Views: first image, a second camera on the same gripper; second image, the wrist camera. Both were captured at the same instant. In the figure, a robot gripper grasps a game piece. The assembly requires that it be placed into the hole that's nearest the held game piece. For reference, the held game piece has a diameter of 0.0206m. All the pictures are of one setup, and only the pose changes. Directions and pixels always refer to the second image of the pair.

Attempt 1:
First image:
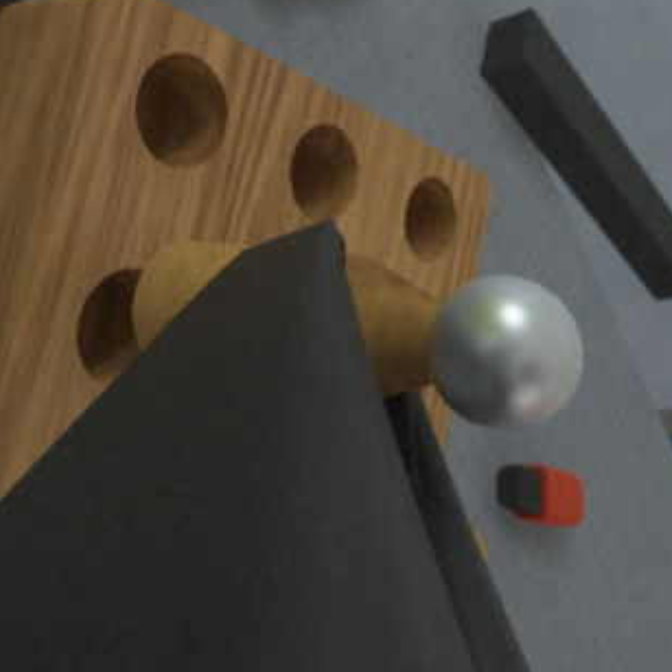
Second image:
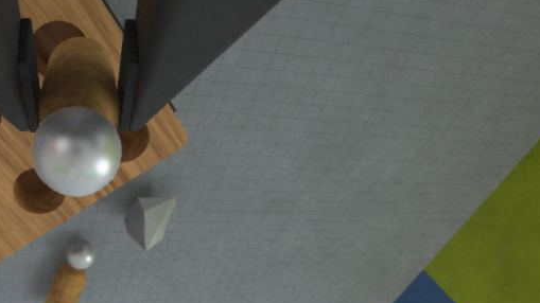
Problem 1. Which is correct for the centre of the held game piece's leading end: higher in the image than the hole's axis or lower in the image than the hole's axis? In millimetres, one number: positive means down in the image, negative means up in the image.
1.6
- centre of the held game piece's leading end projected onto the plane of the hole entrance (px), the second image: (80, 56)

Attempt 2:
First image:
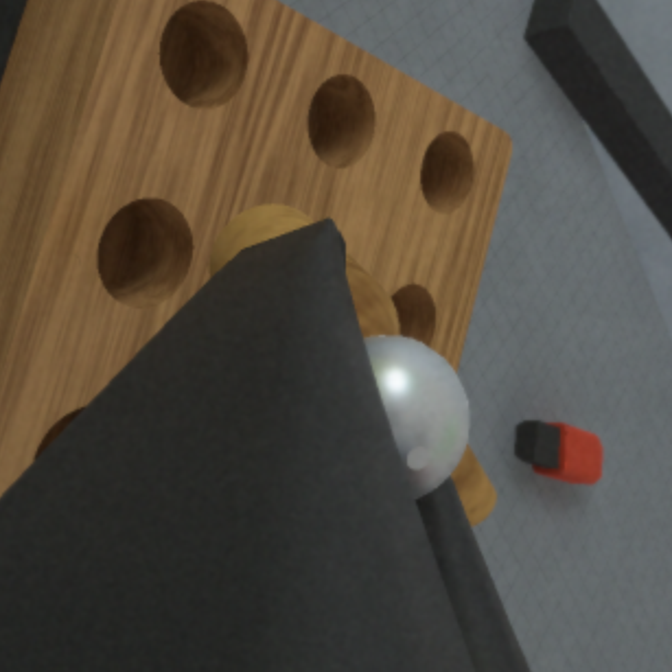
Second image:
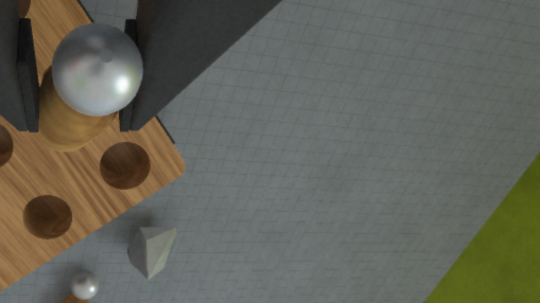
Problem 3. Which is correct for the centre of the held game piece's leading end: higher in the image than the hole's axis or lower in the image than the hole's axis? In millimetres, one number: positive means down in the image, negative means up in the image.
5.0
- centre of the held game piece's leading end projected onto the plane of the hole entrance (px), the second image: (66, 100)
